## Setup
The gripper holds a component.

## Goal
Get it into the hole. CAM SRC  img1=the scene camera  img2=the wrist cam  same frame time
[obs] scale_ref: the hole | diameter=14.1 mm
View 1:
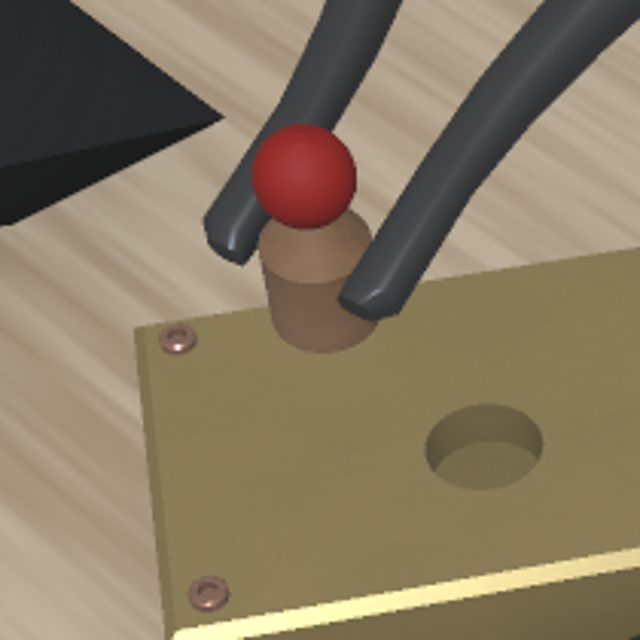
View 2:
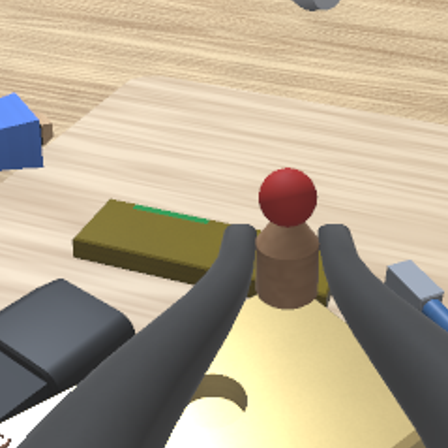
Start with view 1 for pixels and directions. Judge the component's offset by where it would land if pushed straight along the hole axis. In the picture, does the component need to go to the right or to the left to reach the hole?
It needs to go to the right.
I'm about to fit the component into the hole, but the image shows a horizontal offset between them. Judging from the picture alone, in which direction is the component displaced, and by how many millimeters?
Left, 15.3 mm.
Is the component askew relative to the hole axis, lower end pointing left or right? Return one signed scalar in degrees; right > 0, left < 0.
-1
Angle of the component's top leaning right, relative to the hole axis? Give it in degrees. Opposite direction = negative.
1
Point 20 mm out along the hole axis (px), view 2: (214, 322)
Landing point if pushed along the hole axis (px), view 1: (352, 449)
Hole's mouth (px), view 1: (484, 446)
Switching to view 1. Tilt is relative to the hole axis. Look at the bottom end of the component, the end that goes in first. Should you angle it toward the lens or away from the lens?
toward
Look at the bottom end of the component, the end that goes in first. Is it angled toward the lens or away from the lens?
away
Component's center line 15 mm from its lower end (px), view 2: (287, 225)
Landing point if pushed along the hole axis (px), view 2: (280, 374)
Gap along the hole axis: 21.9 mm
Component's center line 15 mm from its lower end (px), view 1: (311, 218)
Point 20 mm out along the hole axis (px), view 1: (468, 324)
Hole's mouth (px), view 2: (212, 400)
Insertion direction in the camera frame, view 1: [-0.01, 0.63, 0.78]
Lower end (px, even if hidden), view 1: (327, 315)
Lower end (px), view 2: (287, 291)
